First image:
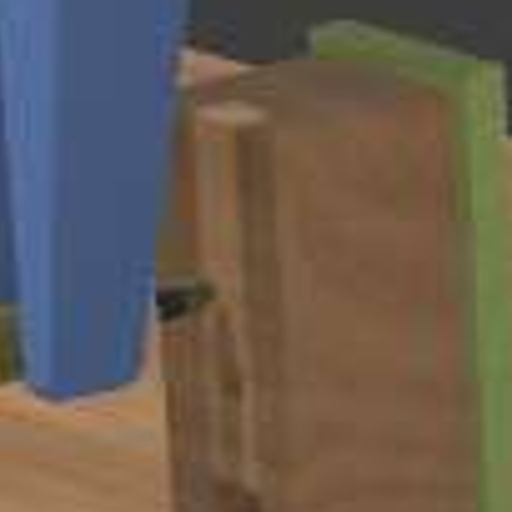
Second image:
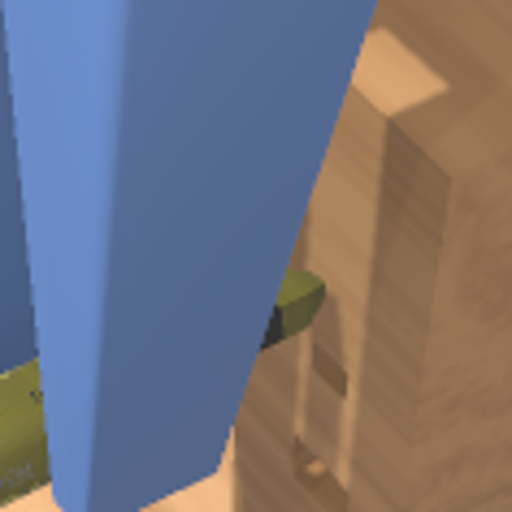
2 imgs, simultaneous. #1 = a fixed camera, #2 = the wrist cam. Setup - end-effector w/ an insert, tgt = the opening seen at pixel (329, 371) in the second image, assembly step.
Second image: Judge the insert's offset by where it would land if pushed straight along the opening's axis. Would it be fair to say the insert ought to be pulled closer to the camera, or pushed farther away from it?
pushed

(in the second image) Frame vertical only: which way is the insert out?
Toward the top

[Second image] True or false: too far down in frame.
False
